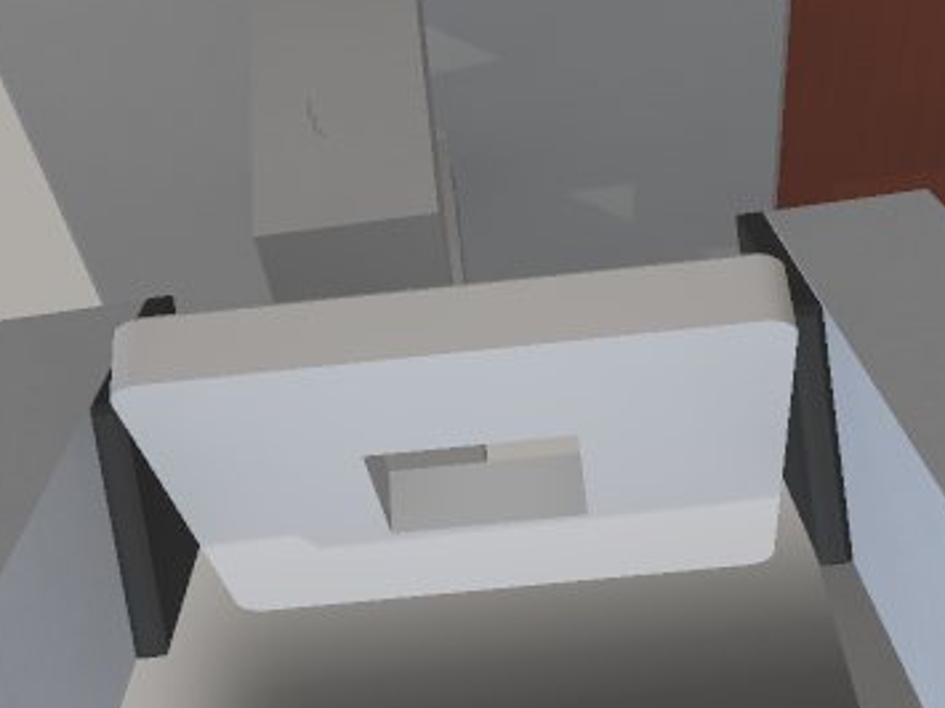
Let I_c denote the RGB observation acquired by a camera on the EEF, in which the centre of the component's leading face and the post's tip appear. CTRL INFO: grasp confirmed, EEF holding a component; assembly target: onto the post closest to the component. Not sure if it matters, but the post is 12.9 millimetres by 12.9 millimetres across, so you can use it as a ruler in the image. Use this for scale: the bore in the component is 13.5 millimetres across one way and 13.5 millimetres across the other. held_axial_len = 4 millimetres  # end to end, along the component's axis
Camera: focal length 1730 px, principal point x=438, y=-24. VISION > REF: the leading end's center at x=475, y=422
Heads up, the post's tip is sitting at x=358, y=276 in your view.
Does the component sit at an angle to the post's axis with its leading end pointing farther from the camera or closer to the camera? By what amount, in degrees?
closer, 5°
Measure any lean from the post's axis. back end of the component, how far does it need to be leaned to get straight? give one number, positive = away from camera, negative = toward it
-5°
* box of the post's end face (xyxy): [253, 212, 455, 335]
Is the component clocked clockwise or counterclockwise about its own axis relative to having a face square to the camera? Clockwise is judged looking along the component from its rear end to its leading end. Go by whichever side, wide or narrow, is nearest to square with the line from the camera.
counterclockwise
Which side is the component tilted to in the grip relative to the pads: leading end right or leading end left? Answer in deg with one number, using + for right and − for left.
+2
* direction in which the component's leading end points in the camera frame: [-0.06, -0.78, 0.62]
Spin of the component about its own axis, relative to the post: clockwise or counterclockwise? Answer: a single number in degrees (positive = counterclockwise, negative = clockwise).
+1
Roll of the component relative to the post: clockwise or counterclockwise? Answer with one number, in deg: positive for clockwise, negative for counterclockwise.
-1
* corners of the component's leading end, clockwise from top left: x=106, y=318, x=785, y=247, x=762, y=503, x=243, y=554
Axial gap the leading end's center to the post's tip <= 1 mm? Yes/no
no
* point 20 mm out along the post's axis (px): x=375, y=541
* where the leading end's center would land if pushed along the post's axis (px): x=458, y=267
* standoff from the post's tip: 1.24 cm
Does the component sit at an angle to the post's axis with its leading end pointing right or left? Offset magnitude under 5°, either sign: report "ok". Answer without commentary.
ok
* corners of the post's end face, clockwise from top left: x=253, y=236, x=438, y=212, x=455, y=313, x=284, y=335
